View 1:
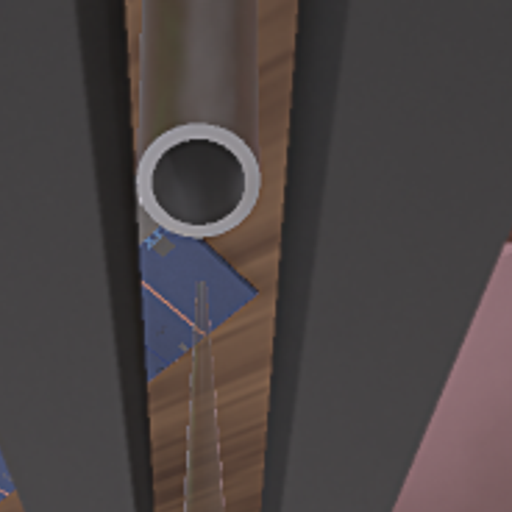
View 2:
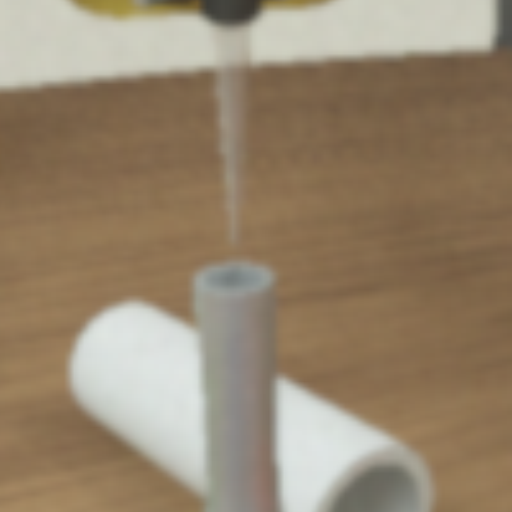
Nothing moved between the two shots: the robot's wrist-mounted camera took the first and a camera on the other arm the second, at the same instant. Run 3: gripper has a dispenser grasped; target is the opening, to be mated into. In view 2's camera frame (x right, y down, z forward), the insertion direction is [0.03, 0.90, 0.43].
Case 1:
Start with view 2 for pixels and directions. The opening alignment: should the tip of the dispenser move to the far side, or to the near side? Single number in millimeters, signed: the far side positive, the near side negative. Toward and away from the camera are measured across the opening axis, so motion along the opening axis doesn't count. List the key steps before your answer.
View 2: tip at (236, 245), opening at (234, 278)
View 1: tip at (201, 284), opening at (198, 184)
Let g be the gap along the axis, d the offset away from view 2's camera, and s the offset to the right in view 2
s ≈ 0.6 mm
In view 2 it looks 5.4 mm out along the axis: 0.93 g + 0.37 d = 5.4
In view 1 it looks 9.8 mm out along the axis: 0.64 g - 0.77 d + 0.02 s = 9.8
Solving: g = 8.2 mm, d = -5.9 mm
Answer: +5.9

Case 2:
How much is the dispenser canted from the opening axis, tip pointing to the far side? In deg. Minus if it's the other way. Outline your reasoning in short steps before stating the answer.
If it were straight, the dispenser would be seen about 70° from end-on
It's seen about 60° from end-on
Its back end leans 70 - 60 = 10° to the near side, so its tip points to the far side
Answer: +10

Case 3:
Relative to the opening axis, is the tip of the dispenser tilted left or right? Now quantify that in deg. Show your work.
Tip at (236, 245)
30 mm back along its center line: (232, 76)
If it were straight, that would be at (228, 67)
The difference has a component of 4.1 px right
At about 6.47 px/mm, that's 4.1 / 6.47 = 0.6 mm
Its back end leans asin(0.6 / 30) = 1° that way, so its tip points left
Answer: Left, 1°

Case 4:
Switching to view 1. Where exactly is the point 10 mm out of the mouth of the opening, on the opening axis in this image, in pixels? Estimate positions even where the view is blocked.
(198, 253)

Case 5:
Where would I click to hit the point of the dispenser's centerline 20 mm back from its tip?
(203, 447)

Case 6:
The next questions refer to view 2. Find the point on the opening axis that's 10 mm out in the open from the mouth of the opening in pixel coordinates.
(231, 223)

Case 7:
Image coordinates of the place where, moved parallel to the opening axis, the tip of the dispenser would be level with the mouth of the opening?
(238, 291)

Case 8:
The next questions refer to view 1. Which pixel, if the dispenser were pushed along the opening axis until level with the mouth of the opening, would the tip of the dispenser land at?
(201, 229)

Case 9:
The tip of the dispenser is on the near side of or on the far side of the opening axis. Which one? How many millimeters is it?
Far side, 5.9 mm

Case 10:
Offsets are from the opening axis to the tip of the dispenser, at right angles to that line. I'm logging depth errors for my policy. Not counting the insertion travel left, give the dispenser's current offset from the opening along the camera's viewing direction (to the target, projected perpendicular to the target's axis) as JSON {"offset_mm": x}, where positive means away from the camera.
{"offset_mm": 5.9}
